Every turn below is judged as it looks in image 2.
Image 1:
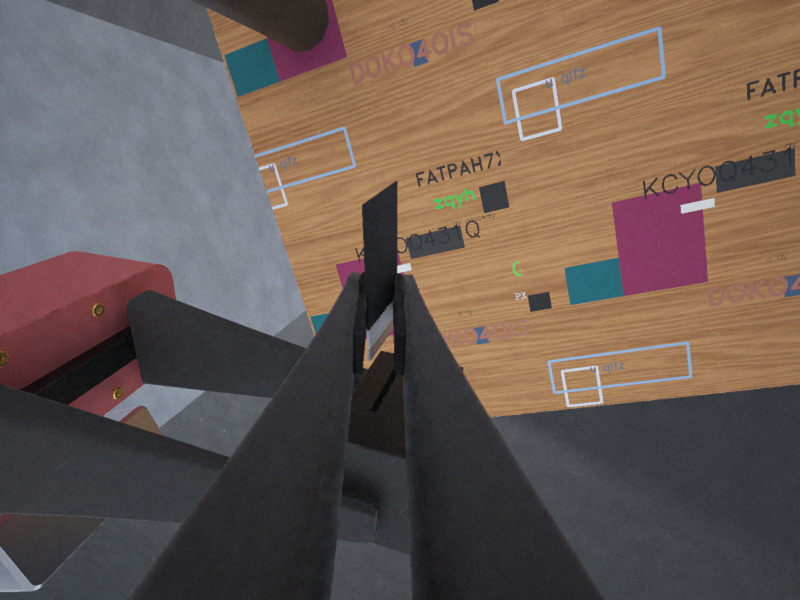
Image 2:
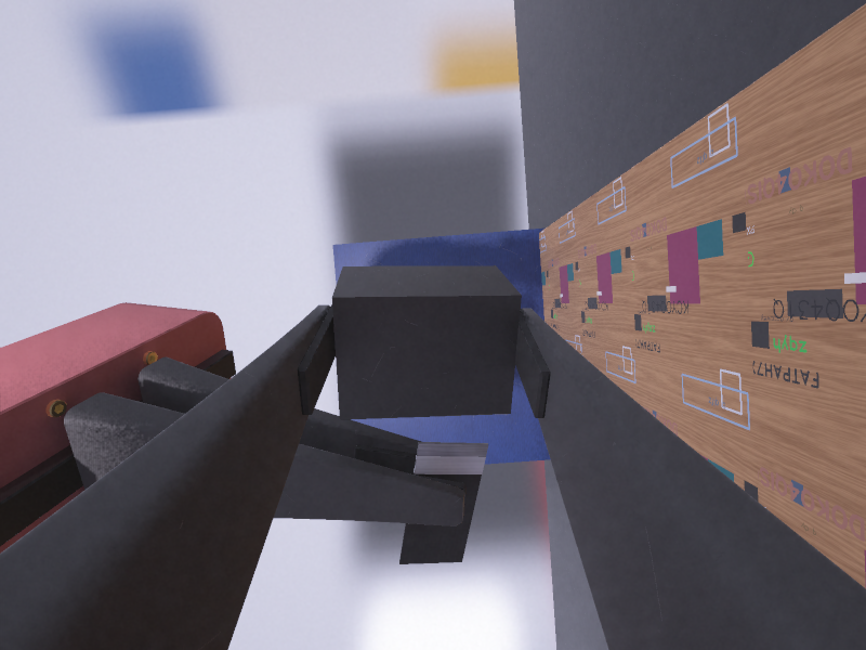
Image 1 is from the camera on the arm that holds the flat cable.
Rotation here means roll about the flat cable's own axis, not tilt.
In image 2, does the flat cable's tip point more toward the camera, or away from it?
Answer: toward

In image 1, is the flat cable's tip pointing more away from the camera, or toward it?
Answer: away

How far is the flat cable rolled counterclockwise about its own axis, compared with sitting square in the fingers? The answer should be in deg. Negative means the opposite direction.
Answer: 23
